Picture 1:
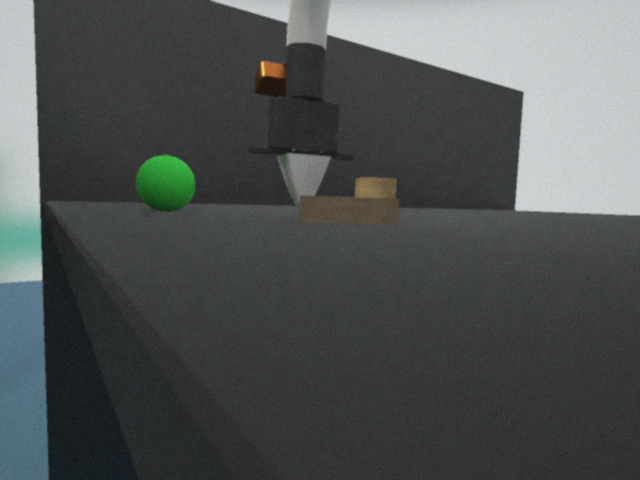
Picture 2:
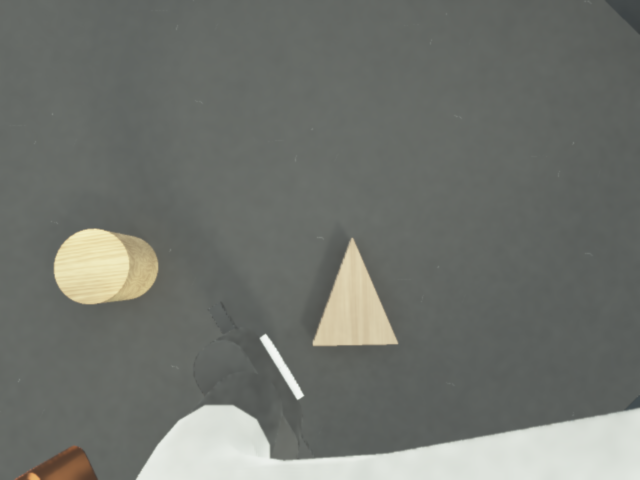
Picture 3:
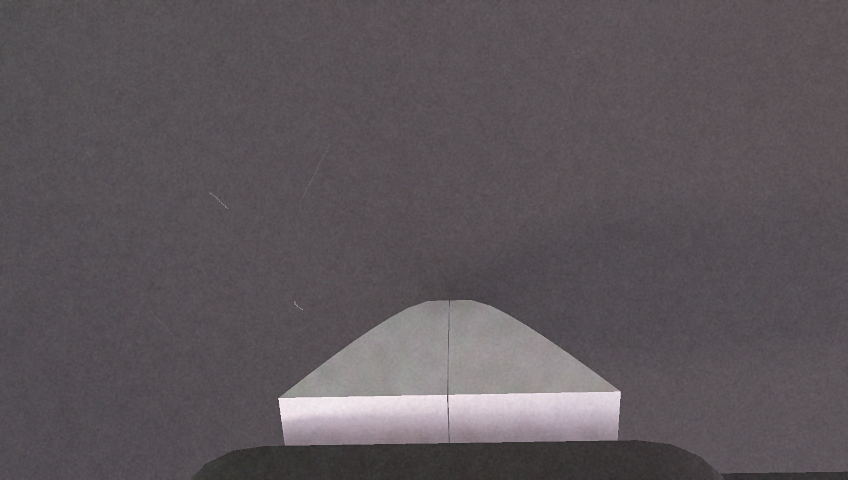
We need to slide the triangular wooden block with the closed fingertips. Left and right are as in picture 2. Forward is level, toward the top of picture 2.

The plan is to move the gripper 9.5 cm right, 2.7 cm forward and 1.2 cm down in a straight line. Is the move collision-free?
No
